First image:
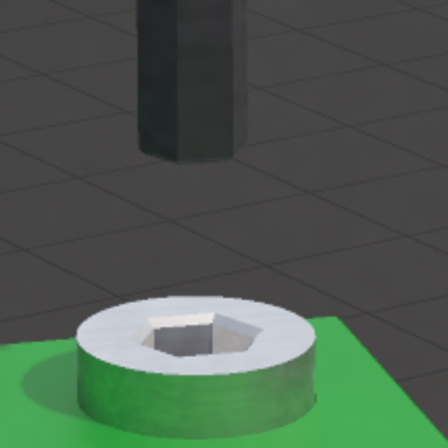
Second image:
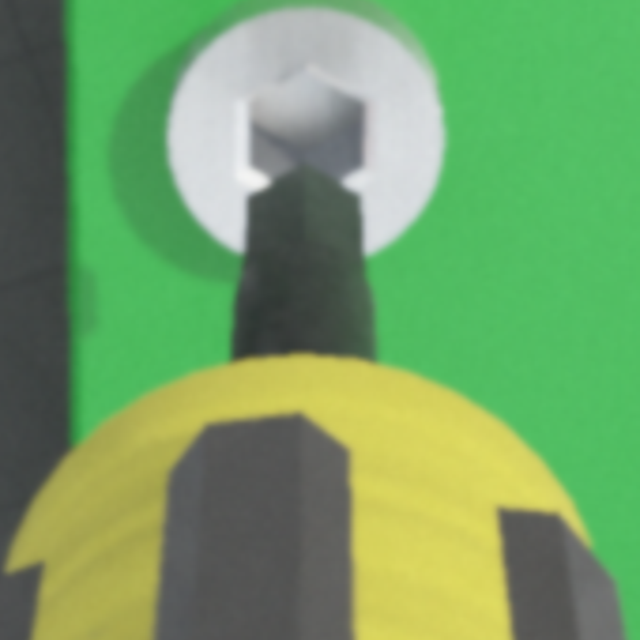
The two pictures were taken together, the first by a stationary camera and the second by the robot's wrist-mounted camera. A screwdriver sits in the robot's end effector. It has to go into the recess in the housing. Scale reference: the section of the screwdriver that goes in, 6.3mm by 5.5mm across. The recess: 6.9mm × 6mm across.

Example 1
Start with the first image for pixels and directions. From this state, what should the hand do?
It's lined up and straight, so slide it straight in.
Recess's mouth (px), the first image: (196, 334)
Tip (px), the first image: (193, 151)
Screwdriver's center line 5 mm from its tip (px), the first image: (192, 65)
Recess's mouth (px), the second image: (306, 139)
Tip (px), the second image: (304, 223)
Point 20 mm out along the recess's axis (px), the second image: (306, 298)
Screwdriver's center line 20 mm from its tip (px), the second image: (303, 406)
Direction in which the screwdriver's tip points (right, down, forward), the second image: [0.00, -0.19, 0.98]
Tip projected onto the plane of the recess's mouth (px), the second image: (304, 141)
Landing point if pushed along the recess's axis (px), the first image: (193, 334)
